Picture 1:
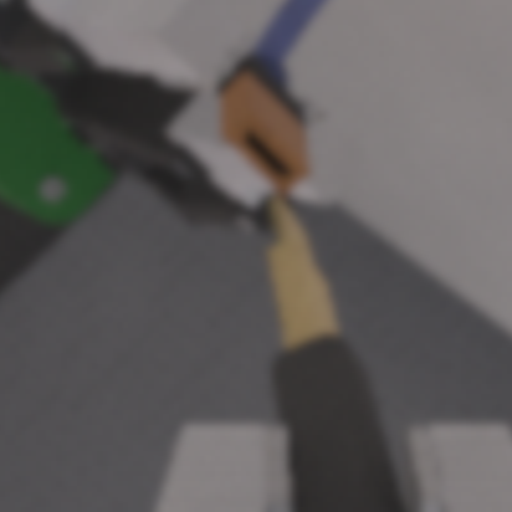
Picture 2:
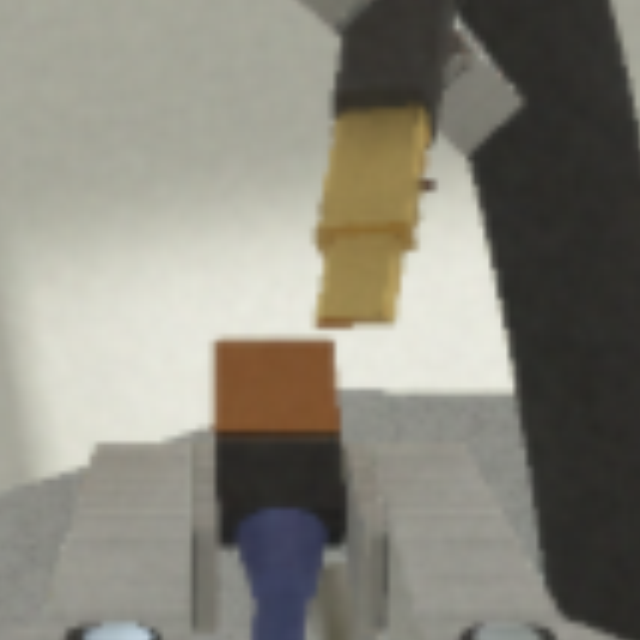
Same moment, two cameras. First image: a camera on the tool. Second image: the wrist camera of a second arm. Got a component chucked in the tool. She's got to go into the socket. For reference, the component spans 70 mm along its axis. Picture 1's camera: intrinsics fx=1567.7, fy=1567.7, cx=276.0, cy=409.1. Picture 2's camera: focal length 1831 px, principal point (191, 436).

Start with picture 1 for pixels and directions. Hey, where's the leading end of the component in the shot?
(285, 216)
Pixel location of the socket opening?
(266, 155)
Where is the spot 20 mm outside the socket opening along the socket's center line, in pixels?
(274, 228)
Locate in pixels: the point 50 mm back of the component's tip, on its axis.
(345, 490)
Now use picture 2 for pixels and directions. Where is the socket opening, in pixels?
(273, 355)
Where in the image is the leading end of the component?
(352, 322)
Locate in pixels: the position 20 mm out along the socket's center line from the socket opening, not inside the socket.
(267, 226)
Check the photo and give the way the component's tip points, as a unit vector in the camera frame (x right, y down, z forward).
[-0.17, 0.75, -0.64]
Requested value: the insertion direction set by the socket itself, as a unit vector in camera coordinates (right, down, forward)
[0.00, 0.73, -0.69]
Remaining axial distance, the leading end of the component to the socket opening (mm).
0.8 mm
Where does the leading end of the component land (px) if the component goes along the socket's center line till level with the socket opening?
(352, 327)
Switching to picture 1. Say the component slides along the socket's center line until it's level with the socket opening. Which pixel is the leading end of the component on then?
(285, 213)
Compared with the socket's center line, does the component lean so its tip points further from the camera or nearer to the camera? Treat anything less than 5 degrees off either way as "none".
Nearer
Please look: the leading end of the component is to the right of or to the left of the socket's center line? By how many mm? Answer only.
Right, 1.6 mm
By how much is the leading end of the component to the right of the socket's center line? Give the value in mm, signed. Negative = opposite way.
+1.6
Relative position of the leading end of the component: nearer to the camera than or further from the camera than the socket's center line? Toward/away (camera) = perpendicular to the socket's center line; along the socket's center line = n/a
Further
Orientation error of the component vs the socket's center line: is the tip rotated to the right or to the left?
Left
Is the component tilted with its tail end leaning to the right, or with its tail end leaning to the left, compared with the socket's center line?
Right
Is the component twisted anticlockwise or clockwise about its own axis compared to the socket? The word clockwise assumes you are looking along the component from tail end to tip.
Clockwise
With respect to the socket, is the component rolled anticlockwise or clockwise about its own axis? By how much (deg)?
Clockwise, 13.6 degrees
